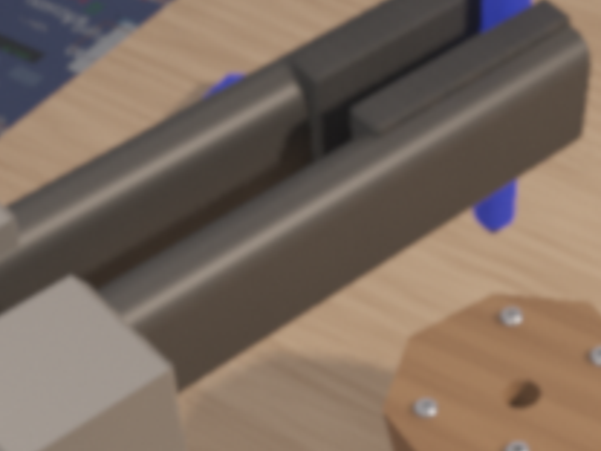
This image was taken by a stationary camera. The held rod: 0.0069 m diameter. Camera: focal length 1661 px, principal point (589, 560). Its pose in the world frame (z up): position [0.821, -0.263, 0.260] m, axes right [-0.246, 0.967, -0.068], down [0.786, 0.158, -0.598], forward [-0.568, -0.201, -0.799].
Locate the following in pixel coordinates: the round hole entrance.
(521, 394)
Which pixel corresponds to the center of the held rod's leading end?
(492, 231)
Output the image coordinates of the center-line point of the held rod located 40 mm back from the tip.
(505, 36)
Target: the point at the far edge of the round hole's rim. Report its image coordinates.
(519, 379)
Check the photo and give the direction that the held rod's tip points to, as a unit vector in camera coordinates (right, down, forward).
[-0.09, 0.54, 0.84]
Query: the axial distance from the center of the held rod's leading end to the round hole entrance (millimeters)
37 mm
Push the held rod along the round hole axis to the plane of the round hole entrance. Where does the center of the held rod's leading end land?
(515, 384)
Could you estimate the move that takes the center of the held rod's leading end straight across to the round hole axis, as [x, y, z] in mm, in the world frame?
[2.0, 1.7, 0.0]
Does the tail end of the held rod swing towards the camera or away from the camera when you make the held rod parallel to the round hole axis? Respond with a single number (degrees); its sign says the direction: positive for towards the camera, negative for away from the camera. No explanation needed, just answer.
-5
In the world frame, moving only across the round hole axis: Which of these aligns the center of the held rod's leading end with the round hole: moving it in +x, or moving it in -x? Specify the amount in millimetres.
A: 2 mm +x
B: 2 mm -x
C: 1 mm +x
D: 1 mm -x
A
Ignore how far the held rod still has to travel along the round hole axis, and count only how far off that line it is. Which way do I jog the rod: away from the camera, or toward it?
toward
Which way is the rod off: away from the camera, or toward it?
away
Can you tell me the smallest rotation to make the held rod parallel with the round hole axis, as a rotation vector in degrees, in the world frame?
[10, -2, 0]
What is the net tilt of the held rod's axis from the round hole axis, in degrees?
10°
